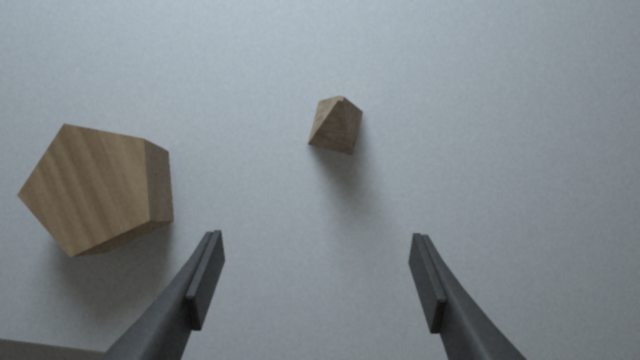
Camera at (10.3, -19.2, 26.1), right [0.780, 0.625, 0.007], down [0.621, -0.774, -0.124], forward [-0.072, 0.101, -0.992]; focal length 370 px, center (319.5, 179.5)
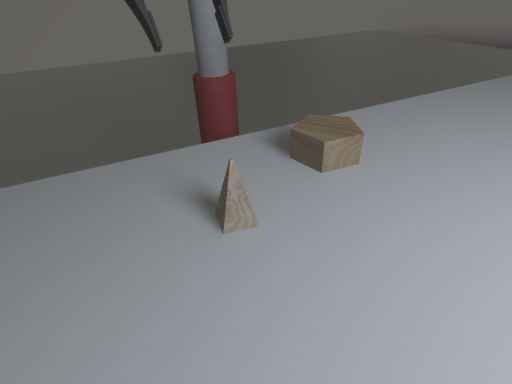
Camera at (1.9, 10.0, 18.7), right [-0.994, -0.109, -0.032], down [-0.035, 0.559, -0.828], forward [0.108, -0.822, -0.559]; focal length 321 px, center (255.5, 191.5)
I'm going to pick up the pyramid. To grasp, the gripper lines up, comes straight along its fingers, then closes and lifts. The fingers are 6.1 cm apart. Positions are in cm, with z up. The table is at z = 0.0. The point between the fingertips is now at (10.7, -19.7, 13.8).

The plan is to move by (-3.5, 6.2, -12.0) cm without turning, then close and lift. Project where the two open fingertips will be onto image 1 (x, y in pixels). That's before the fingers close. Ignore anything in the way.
(289, 130) and (379, 131)

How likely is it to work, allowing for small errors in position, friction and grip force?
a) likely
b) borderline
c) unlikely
a
